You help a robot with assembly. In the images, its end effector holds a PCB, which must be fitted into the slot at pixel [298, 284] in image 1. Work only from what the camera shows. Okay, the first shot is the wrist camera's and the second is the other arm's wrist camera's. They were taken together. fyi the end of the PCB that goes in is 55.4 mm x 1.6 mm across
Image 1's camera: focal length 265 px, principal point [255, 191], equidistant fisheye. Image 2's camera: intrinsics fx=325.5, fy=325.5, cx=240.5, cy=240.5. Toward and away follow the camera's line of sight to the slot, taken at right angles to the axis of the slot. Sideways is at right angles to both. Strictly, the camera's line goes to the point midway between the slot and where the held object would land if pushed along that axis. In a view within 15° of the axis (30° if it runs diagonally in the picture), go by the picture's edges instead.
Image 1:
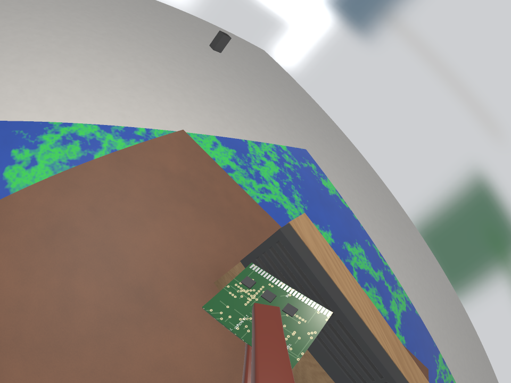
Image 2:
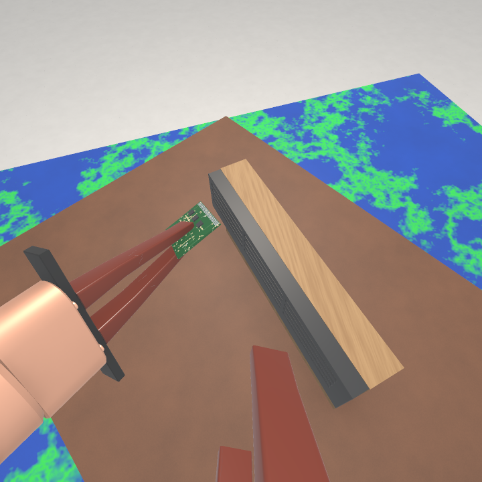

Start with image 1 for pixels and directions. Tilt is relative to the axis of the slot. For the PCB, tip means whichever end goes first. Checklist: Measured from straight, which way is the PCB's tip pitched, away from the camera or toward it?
The tip is pitched 19.2° toward the camera.
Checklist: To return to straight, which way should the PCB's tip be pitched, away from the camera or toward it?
The tip should be pitched 19.2° away from the camera.
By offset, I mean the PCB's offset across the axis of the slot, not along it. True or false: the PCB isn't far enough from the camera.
True
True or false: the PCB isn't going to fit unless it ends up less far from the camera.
False
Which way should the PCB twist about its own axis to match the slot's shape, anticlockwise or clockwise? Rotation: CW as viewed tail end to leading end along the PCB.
clockwise
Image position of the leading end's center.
[290, 287]
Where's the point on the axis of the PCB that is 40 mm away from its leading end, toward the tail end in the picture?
[243, 339]
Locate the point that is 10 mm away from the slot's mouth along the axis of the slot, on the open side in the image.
[290, 292]
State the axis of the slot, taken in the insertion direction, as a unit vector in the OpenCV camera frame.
[0.56, -0.16, 0.82]
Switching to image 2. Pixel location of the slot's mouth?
[226, 211]
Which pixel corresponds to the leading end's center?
[209, 211]
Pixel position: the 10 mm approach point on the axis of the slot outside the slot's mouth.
[215, 216]
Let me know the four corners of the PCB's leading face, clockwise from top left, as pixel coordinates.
[200, 201], [219, 222], [220, 224], [201, 202]
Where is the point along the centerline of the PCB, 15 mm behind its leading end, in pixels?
[195, 223]
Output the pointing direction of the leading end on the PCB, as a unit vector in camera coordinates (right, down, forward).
[0.77, -0.64, 0.03]
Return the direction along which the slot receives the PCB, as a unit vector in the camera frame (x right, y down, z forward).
[0.89, -0.39, 0.24]
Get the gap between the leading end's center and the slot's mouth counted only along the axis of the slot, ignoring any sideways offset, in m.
0.0130 m
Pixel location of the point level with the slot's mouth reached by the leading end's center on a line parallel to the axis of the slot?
[224, 205]
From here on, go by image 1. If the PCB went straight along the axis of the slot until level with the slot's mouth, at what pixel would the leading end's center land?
[300, 277]
